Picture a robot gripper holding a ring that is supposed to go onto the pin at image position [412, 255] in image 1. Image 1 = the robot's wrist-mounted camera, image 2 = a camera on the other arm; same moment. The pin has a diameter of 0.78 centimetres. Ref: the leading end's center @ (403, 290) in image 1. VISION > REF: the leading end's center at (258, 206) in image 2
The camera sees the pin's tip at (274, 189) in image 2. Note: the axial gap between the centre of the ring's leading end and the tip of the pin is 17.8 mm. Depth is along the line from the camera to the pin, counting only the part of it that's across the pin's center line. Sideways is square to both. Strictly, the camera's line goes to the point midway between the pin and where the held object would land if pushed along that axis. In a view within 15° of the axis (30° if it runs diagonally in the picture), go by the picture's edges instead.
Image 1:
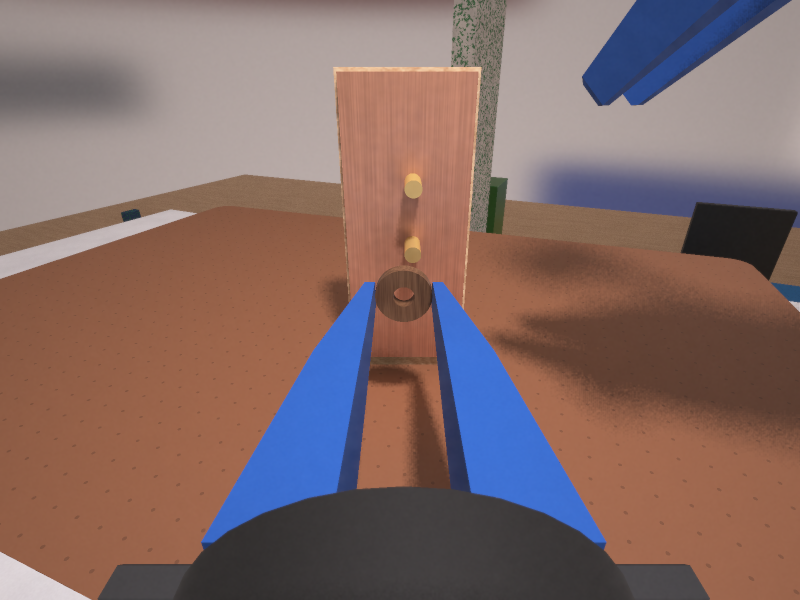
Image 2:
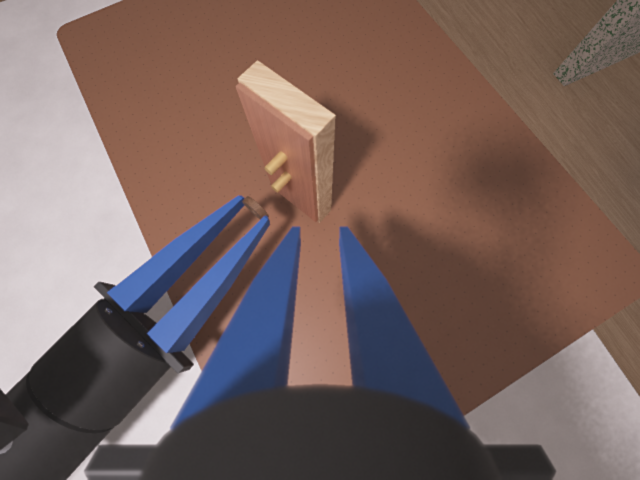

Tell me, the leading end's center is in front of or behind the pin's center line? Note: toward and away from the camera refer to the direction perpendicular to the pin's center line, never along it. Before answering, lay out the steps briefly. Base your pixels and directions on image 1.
Image 1: leading end at (403, 290), pin at (412, 255)
Image 2: leading end at (258, 206), pin at (274, 189)
Let g be the gap along the axis, d the offset away from image 1's camera, and s the offset to the right in image 1
s ≈ -4.5 mm
In image 1 it looks 15.2 mm out along the axis: 0.35 g + 0.93 d + 0.03 s = 15.2
In image 2 it looks 19.7 mm out along the axis: 0.98 g + 0.2 d - 0.09 s = 19.7
Solving: g = 17.7 mm, d = 9.8 mm
=> Behind
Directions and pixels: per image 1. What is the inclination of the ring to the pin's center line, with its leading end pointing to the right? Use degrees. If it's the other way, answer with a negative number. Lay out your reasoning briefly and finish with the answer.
Leading end at (403, 290)
10 mm back along its center line: (403, 301)
If it were straight, that would be at (403, 301)
The difference has a component of 0.3 px to the left
At about 2.41 px/mm, that's 0.3 / 2.41 = 0.1 mm
Its rear end leans asin(0.1 / 10) = 1° that way, so its leading end points to the right
=> 1
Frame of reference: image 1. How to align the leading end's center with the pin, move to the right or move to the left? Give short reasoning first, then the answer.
Leading end at (403, 290), pin at (412, 255)
Gap along the axis ≈ 17.8 mm
Pushed straight on, it lands at (403, 274)
Its miss has a component of 9.5 px to the left
Scale that way ≈ 2.13 px/mm
Offset = 9.5 / 2.13 = 4.5 mm
=> Right
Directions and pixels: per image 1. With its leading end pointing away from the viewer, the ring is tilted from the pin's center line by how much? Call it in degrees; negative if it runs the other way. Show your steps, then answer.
If it were straight, the ring would be seen about 26° from end-on
It's seen about 26° from end-on
Its rear end leans 26 - 26 = 0°
=> 0
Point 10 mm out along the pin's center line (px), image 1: (413, 263)
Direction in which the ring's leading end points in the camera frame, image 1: [0.01, -0.45, 0.89]
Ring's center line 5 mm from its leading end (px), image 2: (254, 210)
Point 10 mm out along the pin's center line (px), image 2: (266, 197)
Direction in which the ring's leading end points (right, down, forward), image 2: [0.66, -0.73, 0.20]
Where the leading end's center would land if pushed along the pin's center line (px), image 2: (272, 191)
